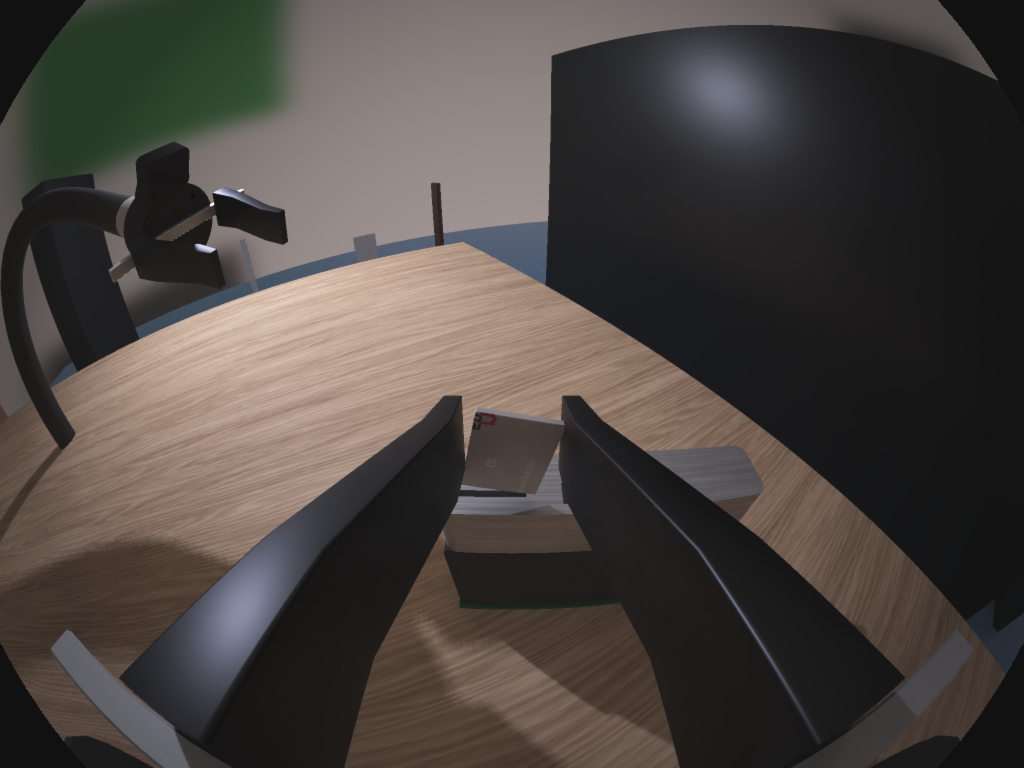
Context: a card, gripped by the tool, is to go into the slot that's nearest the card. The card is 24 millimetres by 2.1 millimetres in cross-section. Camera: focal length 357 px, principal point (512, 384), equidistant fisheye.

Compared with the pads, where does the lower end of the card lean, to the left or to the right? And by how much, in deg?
left, 12°
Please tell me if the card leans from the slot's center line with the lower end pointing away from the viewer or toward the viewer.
away
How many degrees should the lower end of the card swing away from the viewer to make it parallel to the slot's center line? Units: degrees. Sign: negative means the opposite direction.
-2
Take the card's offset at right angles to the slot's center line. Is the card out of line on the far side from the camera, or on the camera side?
On the camera side, 2 mm.
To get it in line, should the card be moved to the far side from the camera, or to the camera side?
To the far side from the camera, 2 mm.
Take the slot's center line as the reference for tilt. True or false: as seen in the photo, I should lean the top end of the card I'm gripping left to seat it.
True
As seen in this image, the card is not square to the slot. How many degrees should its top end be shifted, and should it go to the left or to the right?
12 degrees, to the left
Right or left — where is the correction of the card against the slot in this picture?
Left
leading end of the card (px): (498, 487)
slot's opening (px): (489, 493)
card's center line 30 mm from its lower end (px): (520, 421)
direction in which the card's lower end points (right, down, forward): [-0.21, 0.78, 0.59]
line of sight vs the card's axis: 37°
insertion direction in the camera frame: [0.00, 0.80, 0.60]
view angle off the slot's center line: 36°
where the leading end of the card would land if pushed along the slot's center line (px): (499, 498)
